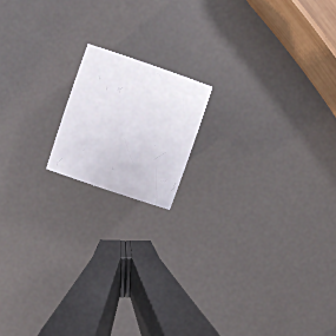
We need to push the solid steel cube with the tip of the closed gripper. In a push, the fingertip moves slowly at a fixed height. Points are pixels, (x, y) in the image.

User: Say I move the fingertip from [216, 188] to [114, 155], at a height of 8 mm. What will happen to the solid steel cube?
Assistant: It slides, and turns clockwise by about 50° (seen from above).
